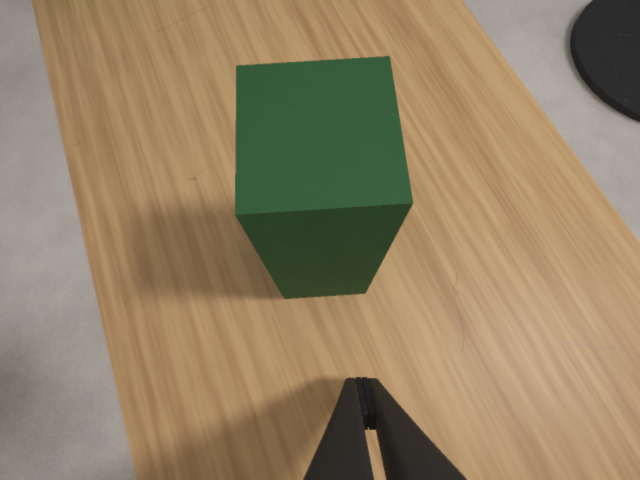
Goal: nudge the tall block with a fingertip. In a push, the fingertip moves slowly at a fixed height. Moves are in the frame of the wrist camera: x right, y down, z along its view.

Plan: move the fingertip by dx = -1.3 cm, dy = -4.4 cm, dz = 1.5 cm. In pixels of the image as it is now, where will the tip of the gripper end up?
(322, 252)

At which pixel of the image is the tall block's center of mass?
(320, 214)

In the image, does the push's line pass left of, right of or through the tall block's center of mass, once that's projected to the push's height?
Through it

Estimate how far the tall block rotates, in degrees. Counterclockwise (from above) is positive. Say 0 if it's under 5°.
0

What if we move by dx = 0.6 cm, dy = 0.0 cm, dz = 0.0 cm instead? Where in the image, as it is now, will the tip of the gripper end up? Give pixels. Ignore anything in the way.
(377, 383)
